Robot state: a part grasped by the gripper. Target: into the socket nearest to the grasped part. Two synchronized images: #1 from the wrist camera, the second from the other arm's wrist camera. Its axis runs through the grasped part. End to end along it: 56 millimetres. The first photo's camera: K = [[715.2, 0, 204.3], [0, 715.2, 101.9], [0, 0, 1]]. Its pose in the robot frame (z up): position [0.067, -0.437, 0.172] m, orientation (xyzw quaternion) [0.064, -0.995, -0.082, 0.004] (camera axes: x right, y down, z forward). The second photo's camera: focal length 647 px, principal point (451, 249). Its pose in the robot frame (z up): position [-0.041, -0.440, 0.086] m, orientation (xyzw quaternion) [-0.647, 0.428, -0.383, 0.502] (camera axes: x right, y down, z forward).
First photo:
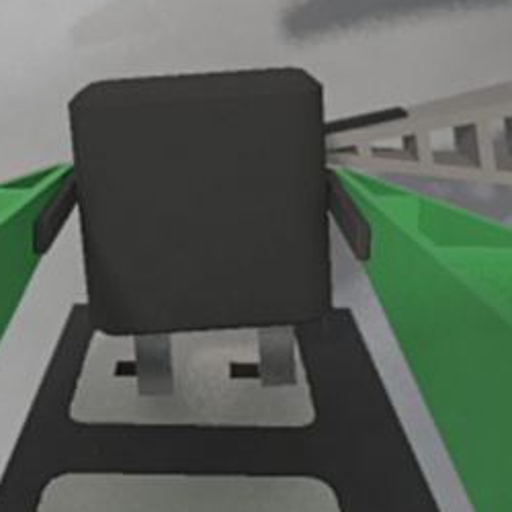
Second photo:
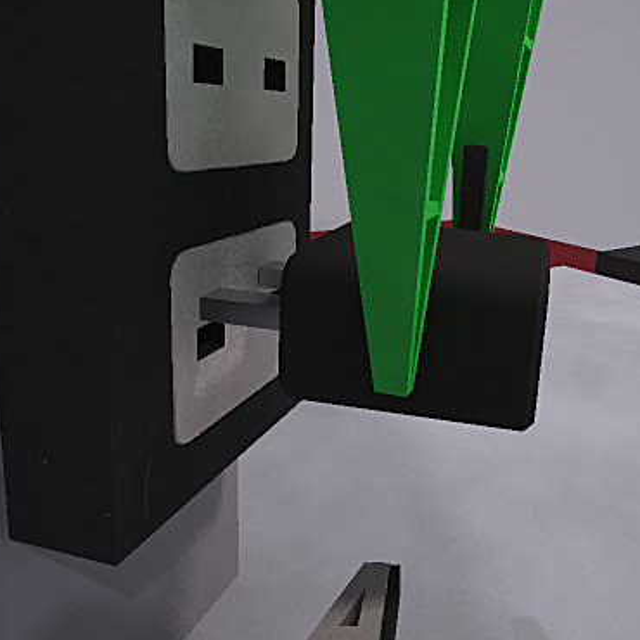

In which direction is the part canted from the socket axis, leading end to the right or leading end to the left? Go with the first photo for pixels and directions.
Right
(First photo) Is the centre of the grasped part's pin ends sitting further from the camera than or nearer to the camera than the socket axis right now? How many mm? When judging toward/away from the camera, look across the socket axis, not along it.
7.9 mm nearer
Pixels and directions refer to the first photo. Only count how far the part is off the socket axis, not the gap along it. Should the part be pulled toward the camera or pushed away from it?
pushed
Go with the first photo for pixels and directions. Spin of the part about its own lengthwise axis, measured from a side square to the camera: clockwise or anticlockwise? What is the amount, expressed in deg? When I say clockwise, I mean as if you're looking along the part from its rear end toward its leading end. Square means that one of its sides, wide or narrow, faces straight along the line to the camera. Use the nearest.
1° clockwise
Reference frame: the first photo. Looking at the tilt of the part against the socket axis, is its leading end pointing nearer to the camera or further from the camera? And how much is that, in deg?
1° nearer
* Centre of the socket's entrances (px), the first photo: (193, 369)
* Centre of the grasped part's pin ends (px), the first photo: (217, 386)
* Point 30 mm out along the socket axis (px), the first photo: (195, 219)
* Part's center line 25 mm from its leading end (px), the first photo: (207, 254)
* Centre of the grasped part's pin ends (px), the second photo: (238, 286)
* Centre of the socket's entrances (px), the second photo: (244, 320)
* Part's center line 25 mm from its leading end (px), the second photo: (369, 302)
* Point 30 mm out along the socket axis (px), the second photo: (391, 341)
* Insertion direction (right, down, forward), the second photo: [-0.97, -0.11, 0.22]
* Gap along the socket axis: 1.4 mm
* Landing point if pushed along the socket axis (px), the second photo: (231, 285)
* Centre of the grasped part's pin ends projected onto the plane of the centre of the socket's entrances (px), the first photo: (217, 393)
